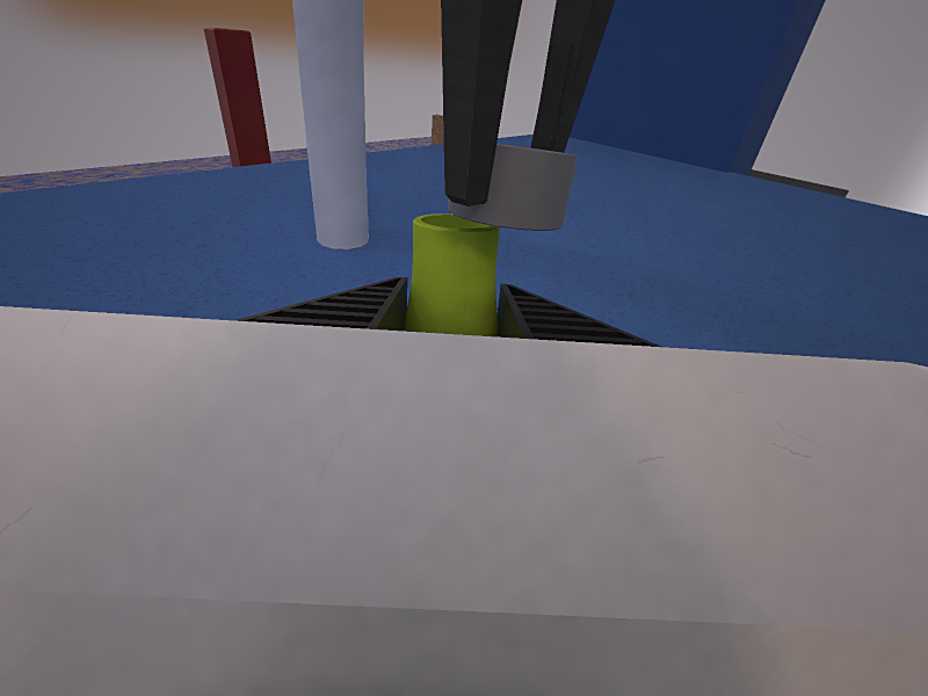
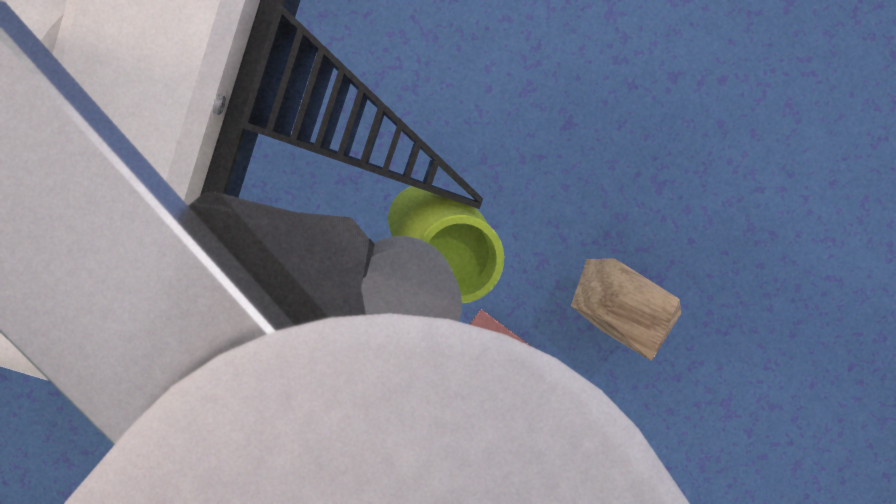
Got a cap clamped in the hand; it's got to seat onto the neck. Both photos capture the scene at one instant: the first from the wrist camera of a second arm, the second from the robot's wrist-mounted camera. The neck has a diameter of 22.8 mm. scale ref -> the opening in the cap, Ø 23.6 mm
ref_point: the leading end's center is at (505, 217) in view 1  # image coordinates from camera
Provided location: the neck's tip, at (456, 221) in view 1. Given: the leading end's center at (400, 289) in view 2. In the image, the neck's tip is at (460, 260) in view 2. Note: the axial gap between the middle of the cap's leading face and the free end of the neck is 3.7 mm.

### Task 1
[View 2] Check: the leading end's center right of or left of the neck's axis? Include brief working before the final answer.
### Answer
Leading end at (400, 289), neck at (460, 260)
Gap along the axis ≈ 3.7 mm
Pushed straight on, it lands at (399, 286)
Its miss has a component of 60.9 px left
Scale that way ≈ 3.94 px/mm
Offset = 60.9 / 3.94 = 15.5 mm
Final answer: Left
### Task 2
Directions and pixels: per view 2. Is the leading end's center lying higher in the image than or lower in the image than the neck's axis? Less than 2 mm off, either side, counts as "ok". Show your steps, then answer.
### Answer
Leading end at (400, 289), neck at (460, 260)
Gap along the axis ≈ 3.7 mm
Pushed straight on, it lands at (399, 286)
Its miss has a component of 25.2 px down in the image
Scale that way ≈ 3.9 px/mm
Offset = 25.2 / 3.9 = 6.5 mm
Final answer: Lower
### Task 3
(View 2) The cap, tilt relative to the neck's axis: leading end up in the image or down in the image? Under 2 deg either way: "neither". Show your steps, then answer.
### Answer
Leading end at (400, 289)
10 mm back along its center line: (402, 300)
If it were straight, that would be at (403, 297)
The difference has a component of 2.6 px down in the image
At about 4.19 px/mm, that's 2.6 / 4.19 = 0.6 mm
Its rear end leans asin(0.6 / 10) = 3° that way, so its leading end points up in the image
Final answer: Up
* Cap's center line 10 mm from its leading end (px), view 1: (512, 171)
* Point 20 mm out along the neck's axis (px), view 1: (461, 136)
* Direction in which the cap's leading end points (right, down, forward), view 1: [-0.12, 0.90, 0.43]
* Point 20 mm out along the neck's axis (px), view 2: (472, 273)
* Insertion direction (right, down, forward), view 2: [-0.12, -0.16, 0.98]
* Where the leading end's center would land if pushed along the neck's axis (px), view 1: (503, 233)
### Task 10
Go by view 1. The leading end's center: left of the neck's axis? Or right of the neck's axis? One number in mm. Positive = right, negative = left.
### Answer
11.8
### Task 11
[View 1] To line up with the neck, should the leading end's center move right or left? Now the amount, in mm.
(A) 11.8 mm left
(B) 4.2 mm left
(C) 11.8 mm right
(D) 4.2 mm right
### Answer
A
